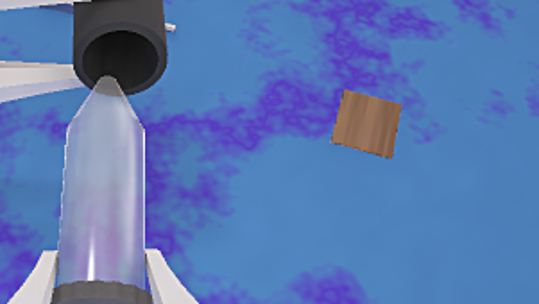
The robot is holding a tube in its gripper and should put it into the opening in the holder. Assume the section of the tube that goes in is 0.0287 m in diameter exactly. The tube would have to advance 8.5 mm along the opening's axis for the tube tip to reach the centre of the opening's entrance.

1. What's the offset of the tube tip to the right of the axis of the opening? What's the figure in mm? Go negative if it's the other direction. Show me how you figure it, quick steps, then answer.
Tip at (107, 82), opening at (120, 62)
Gap along the axis ≈ 8.5 mm
Pushed straight in, it lands at (107, 66)
Its miss has a component of 13.0 px to the left
Scale that way ≈ 2.55 px/mm
Offset = 13.0 / 2.55 = 5.1 mm
Answer: -5.1

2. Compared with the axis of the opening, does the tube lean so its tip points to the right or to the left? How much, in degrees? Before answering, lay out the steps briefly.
Tip at (107, 82)
50 mm back along its center line: (103, 191)
If it were straight, that would be at (109, 191)
The difference has a component of 6.0 px to the left
At about 2.88 px/mm, that's 6.0 / 2.88 = 2.1 mm
Its tail end leans asin(2.1 / 50) = 2° that way, so its tip points to the right
Answer: 2 degrees right

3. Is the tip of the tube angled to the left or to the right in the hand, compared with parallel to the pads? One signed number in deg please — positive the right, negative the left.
+2

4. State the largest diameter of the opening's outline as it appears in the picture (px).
76

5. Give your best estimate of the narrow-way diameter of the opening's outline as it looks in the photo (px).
59

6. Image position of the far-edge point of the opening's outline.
(120, 89)

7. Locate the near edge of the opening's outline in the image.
(119, 30)

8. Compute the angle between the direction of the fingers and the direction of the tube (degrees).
45

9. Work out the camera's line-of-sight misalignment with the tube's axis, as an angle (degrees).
46

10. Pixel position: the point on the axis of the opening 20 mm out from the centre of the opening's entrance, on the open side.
(121, 101)

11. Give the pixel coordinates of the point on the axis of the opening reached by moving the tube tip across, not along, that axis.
(120, 78)

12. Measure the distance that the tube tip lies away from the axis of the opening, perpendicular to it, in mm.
5.5
